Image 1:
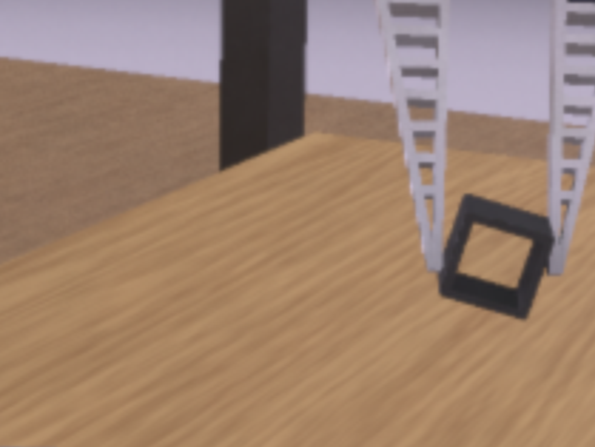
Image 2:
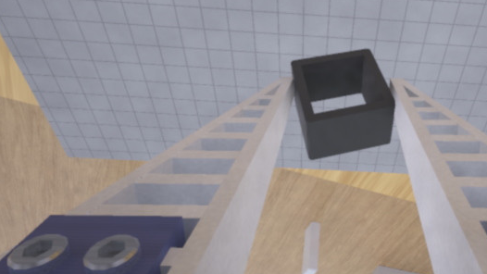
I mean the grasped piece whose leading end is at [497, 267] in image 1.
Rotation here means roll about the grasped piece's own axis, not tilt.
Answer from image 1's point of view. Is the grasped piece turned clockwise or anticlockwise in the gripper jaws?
clockwise

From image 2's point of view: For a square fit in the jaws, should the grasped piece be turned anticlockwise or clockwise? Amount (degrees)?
15 deg clockwise

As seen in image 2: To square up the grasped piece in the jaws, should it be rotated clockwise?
yes

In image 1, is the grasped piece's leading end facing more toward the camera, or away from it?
toward
